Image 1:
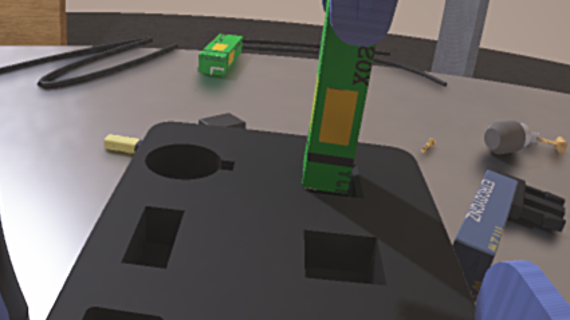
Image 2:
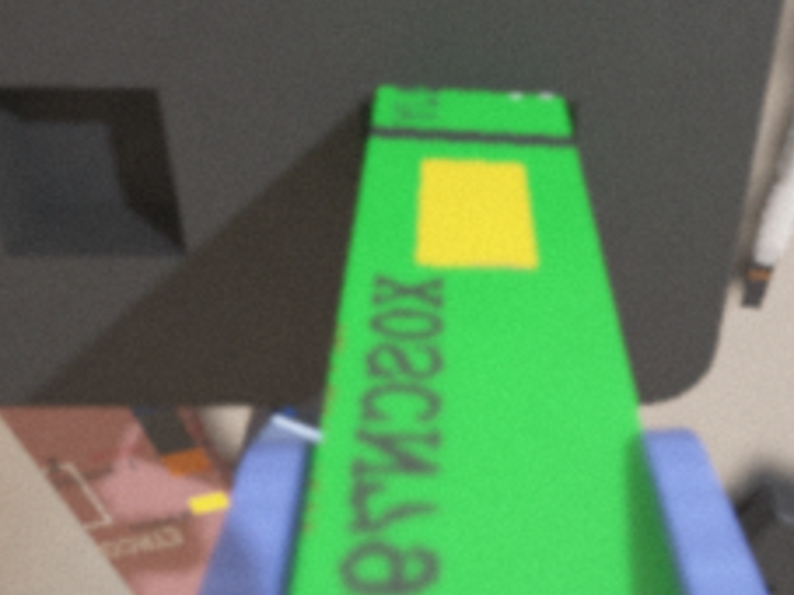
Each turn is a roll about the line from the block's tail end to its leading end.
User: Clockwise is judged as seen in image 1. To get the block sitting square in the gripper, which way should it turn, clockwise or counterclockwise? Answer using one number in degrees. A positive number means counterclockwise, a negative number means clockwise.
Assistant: 5
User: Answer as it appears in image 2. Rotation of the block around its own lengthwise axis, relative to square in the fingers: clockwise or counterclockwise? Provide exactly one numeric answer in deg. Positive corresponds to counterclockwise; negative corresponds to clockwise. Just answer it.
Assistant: -5
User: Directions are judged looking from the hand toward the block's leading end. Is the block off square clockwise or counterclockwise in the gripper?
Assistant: clockwise
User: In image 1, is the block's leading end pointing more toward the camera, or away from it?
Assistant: away
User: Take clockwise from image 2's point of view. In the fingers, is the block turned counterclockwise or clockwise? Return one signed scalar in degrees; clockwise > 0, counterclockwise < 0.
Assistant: 5
